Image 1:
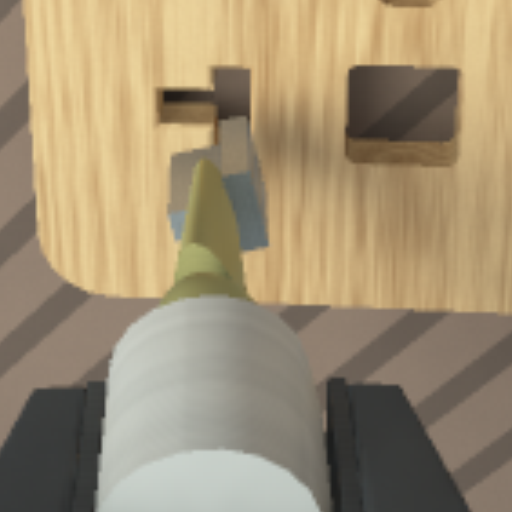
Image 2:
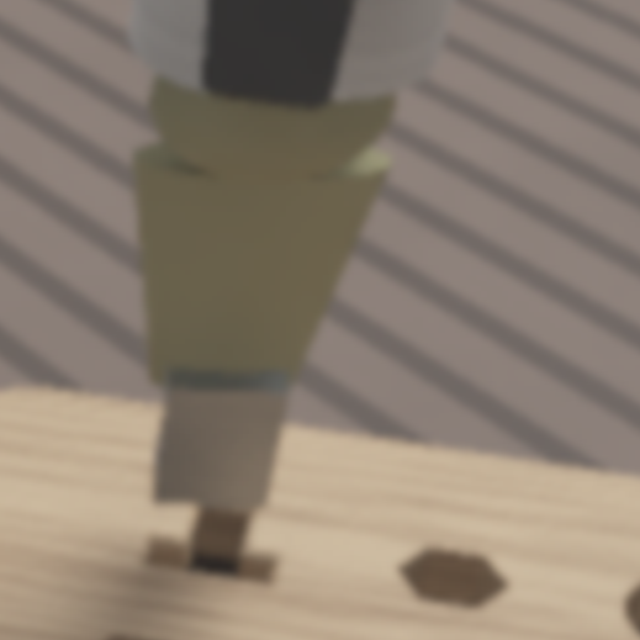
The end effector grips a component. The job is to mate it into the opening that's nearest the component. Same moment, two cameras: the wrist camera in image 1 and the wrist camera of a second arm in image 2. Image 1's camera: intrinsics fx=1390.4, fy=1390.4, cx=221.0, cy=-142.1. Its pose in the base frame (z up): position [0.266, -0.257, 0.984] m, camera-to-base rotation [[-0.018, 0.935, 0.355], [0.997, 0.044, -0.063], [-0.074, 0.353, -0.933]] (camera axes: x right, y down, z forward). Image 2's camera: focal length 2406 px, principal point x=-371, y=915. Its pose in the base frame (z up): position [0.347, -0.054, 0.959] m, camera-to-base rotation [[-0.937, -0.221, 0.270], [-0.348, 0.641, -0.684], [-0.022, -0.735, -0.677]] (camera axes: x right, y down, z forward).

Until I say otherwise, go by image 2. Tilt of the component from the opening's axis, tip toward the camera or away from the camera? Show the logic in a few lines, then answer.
Tip at x=204, y=473
30 mm back along its center line: x=252, y=207
If it were straight, that would be at x=250, y=193
The difference has a component of 12.6 px toward the camera
At about 4.98 px/mm, that's 12.6 / 4.98 = 2.5 mm
Its tail end leans asin(2.5 / 30) = 5° that way, so its tip points away from the camera
So: Away

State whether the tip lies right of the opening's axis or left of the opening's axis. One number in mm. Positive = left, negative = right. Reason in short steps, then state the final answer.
Tip at x=204, y=473, opening at x=216, y=538
Gap along the axis ≈ 8.7 mm
Pushed straight in, it lands at x=193, y=546
Its miss has a component of 21.9 px left
Scale that way ≈ 9.93 px/mm
Offset = 21.9 / 9.93 = 2.2 mm
So: +2.2

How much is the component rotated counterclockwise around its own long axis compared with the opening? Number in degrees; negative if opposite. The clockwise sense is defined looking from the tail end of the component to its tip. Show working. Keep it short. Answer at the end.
Across its tip, its midline runs from x=151, y=471 to x=258, y=475
Matched to the opening, that would run from x=152, y=464 to x=258, y=483
So it's rolled about 13° counterclockwise
So: +13

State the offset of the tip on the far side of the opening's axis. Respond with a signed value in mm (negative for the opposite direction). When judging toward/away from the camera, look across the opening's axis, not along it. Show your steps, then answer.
Image 2: tip at x=204, y=473, opening at x=216, y=538
Image 1: tip at x=215, y=158, opening at x=204, y=109
Let g be the gap along the axis, d the offset away from image 2's camera, and s the offset to the right in image 2
s ≈ -2.2 mm
In image 2 it looks 6.2 mm out along the axis: 0.84 g + 0.55 d = 6.2
In image 1 it looks 2.5 mm across the axis (right is positive): -0.98 d - 0.22 s = 2.5
Solving: g = 8.7 mm, d = -2.1 mm
So: -2.1

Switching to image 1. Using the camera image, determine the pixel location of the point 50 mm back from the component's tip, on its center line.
x=217, y=430

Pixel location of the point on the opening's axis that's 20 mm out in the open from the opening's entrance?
x=190, y=193

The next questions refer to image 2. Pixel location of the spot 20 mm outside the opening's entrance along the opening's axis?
x=245, y=366

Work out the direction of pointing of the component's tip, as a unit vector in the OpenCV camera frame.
[0.03, 0.67, 0.74]

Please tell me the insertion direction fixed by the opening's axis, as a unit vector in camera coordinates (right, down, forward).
[0.02, 0.74, 0.68]

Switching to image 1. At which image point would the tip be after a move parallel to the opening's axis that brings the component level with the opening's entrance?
x=220, y=123

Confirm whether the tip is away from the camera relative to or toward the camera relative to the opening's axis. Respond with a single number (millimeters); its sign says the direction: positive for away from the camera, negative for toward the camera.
+1.7

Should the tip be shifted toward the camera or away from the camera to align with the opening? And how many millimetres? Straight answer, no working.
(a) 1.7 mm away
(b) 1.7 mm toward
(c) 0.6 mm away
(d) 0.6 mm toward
b
